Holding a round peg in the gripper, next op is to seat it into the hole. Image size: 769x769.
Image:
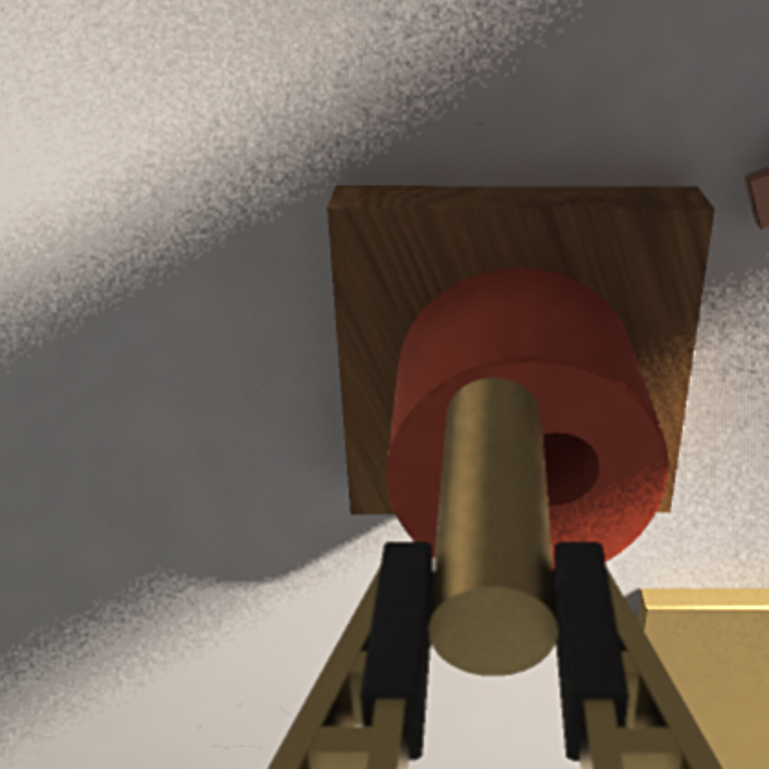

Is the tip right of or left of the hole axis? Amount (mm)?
9.2 mm left

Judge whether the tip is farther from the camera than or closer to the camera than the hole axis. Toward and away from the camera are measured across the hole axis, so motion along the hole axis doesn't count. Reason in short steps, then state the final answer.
Tip at (493, 418), hole at (554, 470)
Gap along the axis ≈ 21.6 mm
Pushed straight in, it lands at (489, 350)
Its miss has a component of 126.0 px closer to the camera
Scale that way ≈ 4.59 px/mm
Offset = 126.0 / 4.59 = 27.5 mm
Final answer: closer

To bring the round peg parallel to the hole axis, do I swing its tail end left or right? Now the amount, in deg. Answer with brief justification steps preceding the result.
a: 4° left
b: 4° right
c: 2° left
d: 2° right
Tip at (493, 418)
30 mm back along its center line: (493, 555)
If it were straight, that would be at (502, 549)
The difference has a component of 10.1 px left
At about 7.97 px/mm, that's 10.1 / 7.97 = 1.3 mm
Its tail end leans asin(1.3 / 30) = 2° that way, so its tip points right
Final answer: d
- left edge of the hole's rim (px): (509, 475)
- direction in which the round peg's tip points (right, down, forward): [0.02, -0.51, 0.86]
